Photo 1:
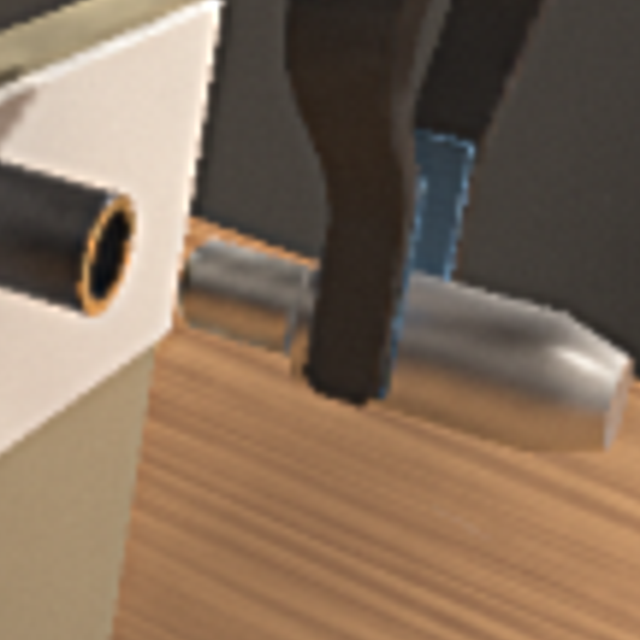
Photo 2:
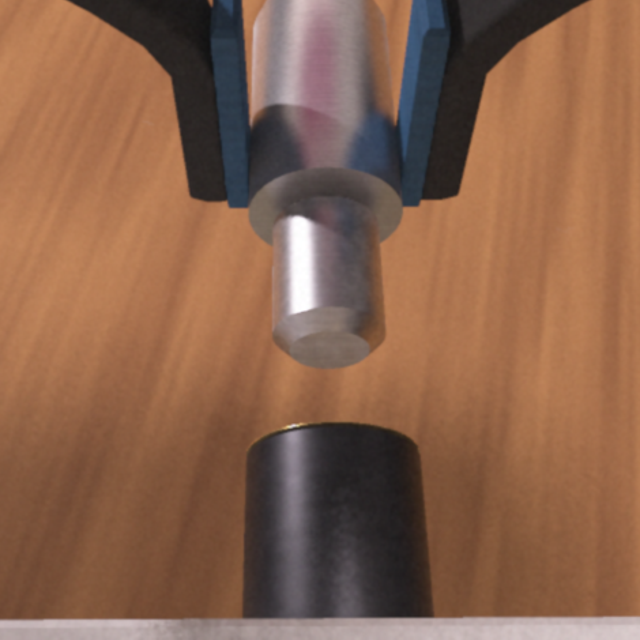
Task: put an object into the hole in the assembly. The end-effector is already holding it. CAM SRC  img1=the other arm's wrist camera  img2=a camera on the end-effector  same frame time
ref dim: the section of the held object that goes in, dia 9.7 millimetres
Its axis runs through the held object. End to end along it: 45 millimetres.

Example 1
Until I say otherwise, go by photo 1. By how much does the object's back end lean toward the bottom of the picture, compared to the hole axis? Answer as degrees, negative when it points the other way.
0

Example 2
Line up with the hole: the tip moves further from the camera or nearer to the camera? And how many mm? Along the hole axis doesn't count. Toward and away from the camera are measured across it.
0 mm

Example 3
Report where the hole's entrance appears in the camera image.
x=108, y=255

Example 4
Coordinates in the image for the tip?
x=189, y=279

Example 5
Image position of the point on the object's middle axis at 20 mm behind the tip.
x=372, y=332

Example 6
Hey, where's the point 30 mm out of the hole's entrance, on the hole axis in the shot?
x=378, y=334

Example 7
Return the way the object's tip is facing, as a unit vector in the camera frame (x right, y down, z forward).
[-0.86, -0.21, 0.46]

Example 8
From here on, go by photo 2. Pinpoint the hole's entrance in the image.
x=332, y=456

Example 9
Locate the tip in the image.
x=329, y=350

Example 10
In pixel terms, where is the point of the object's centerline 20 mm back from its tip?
x=323, y=164

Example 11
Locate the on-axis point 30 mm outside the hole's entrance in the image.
x=323, y=159

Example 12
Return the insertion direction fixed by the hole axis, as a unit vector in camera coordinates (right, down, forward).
[0.00, 0.83, -0.56]

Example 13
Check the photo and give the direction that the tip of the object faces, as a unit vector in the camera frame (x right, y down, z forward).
[0.00, 0.83, -0.56]

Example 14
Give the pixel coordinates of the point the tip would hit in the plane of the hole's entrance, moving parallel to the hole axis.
x=332, y=456

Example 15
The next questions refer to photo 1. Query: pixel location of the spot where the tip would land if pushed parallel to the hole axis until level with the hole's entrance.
x=108, y=255

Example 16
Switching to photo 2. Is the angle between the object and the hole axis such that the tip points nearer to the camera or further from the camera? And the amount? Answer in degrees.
0°
